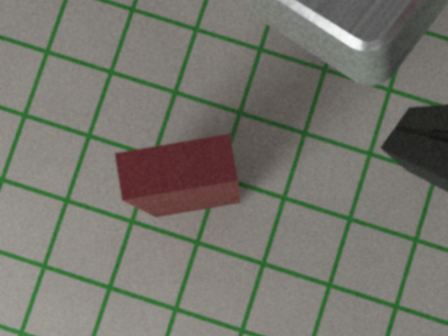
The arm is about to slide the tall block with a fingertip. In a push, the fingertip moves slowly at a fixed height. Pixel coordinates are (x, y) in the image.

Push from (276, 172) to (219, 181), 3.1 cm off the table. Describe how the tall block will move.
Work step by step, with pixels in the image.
In the image, it goes mostly left.
The center of mass is at (187, 181). Projected to the push's height, it's at (191, 187).
The push's line passes through the center of mass.
Pushing left, through the center of mass, slides it with almost no turn.
Answer: It slides along with almost no turn.
